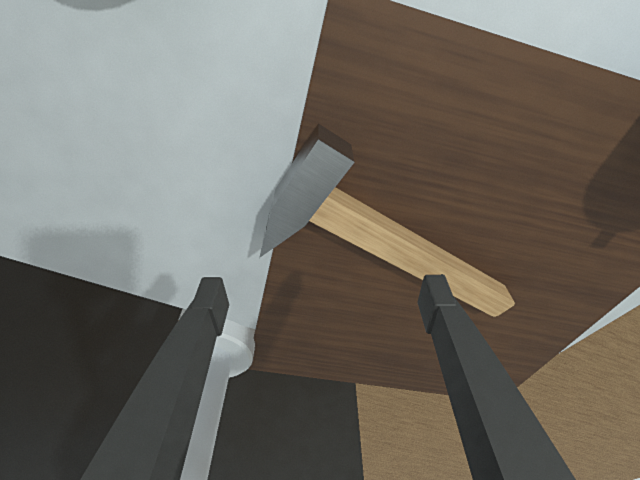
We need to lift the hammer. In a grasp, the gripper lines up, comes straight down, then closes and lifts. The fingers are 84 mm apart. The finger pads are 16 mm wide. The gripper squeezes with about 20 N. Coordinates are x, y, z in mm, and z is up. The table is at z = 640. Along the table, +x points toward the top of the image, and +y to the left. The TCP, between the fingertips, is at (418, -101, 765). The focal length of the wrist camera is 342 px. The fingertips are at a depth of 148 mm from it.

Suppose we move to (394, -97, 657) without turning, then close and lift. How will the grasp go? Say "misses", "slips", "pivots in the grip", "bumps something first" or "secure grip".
secure grip

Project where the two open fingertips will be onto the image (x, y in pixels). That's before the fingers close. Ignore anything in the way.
(258, 203) and (374, 202)

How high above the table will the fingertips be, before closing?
17 mm

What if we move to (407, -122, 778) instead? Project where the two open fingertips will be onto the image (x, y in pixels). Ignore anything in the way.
(274, 332) and (472, 330)

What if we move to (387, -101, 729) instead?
(248, 282) and (395, 280)
